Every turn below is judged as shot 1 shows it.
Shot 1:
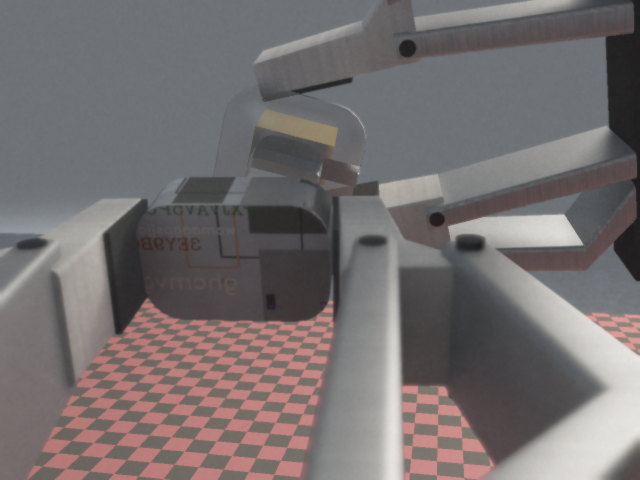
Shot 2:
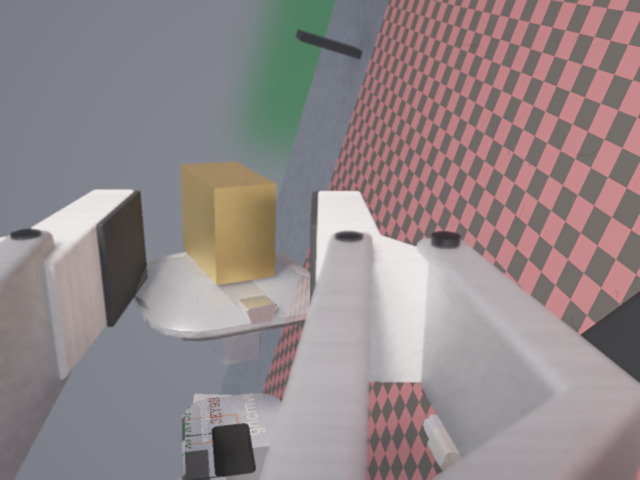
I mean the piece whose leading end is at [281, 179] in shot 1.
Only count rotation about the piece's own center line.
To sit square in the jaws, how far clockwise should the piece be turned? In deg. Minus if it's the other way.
-27
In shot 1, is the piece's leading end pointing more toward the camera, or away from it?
toward
